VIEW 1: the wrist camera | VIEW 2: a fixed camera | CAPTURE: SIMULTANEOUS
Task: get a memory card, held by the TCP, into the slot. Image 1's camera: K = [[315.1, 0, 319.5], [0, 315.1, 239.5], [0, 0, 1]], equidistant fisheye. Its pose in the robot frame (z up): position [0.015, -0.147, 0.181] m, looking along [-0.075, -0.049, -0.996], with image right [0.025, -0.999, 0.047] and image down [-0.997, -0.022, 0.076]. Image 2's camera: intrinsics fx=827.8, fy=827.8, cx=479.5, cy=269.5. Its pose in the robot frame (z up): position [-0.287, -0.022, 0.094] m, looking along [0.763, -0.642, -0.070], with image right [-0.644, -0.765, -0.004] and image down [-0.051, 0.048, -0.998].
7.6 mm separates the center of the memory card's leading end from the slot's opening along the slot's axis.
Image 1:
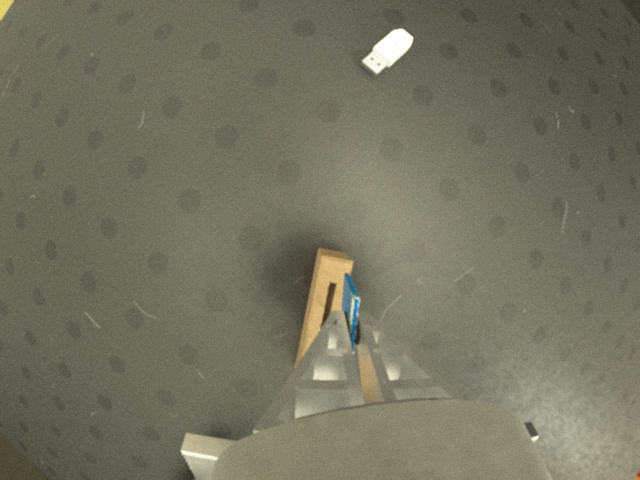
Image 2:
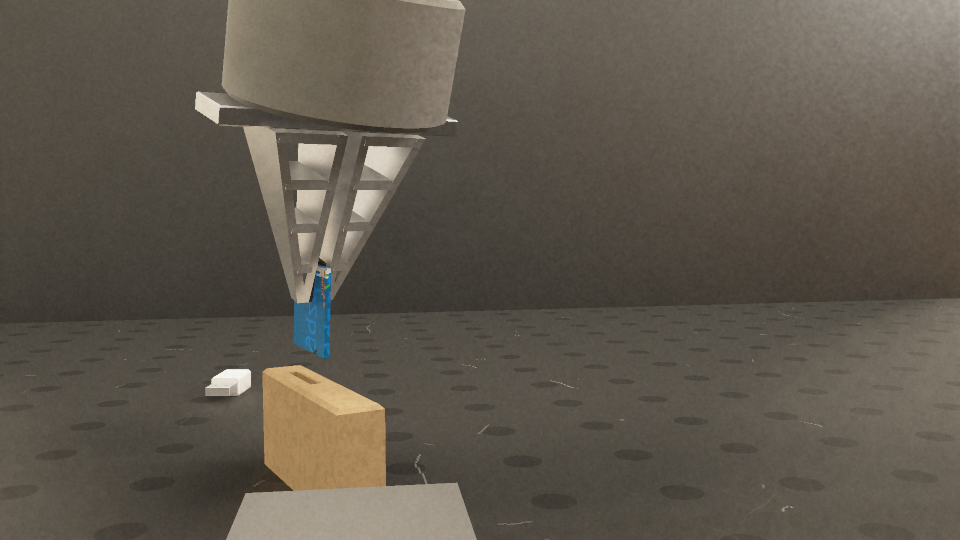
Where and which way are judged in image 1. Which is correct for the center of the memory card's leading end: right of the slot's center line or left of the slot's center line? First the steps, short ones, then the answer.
Leading end at (344, 298), slot at (327, 308)
Gap along the axis ≈ 7.6 mm
Pushed straight in, it lands at (342, 294)
Its miss has a component of 18.4 px right
Scale that way ≈ 2.11 px/mm
Offset = 18.4 / 2.11 = 8.7 mm
So: right
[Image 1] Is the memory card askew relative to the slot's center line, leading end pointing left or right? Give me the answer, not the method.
right
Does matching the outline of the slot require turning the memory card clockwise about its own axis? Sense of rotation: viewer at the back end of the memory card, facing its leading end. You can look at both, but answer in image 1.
yes
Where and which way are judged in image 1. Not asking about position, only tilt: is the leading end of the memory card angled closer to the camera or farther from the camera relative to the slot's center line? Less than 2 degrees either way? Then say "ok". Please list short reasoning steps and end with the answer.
If it were straight, the memory card would be seen about 17° from end-on
It's seen about 22° from end-on
Its back end leans 22 - 17 = 5° farther from the camera, so its leading end points closer to the camera
So: closer
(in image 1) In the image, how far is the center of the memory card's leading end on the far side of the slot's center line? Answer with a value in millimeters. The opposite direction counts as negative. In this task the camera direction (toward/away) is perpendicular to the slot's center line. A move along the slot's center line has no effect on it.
-4.1
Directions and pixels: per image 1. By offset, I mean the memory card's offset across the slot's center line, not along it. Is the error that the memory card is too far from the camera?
No
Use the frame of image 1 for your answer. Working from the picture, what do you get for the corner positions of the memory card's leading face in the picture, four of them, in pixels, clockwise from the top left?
(344, 272), (349, 273), (344, 322), (339, 322)
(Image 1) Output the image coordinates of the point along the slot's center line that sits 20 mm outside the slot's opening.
(331, 322)
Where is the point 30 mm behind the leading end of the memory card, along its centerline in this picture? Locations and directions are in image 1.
(352, 327)
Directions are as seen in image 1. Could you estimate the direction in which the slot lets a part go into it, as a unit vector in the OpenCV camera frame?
[-0.05, -0.08, 1.00]
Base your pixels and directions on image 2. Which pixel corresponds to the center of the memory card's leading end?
(311, 351)
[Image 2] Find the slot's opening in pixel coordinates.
(303, 377)
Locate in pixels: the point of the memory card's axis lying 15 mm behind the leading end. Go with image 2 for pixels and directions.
(311, 310)
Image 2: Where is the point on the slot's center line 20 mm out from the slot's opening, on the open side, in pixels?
(302, 320)
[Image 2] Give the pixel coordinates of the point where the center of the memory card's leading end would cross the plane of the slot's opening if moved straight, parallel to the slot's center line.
(311, 371)
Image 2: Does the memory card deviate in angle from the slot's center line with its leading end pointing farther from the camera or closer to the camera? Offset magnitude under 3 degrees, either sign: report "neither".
farther
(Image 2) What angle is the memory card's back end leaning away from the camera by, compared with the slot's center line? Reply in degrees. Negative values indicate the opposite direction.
-6
